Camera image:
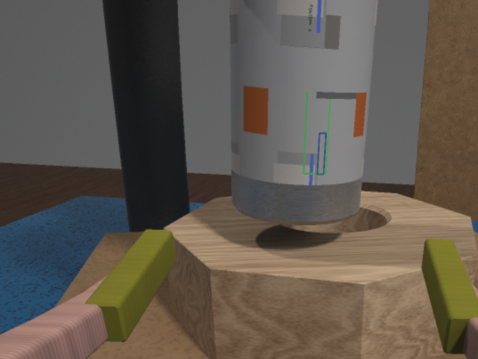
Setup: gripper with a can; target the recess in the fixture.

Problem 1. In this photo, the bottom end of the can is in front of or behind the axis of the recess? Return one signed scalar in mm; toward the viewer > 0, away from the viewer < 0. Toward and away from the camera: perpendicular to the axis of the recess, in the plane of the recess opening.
34.7
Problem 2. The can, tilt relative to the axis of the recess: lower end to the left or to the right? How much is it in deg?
left, 2°
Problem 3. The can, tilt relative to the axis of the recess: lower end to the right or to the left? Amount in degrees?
left, 2°
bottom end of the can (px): (296, 207)
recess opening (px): (330, 214)
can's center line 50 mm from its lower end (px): (301, 74)
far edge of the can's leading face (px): (298, 193)
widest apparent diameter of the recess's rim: 112 px
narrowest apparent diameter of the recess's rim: 31 px
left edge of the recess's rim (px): (274, 213)
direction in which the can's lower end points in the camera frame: [-0.06, 0.92, 0.38]
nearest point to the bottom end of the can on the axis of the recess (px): (331, 188)
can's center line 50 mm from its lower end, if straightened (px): (295, 74)
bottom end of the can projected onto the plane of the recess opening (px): (296, 237)
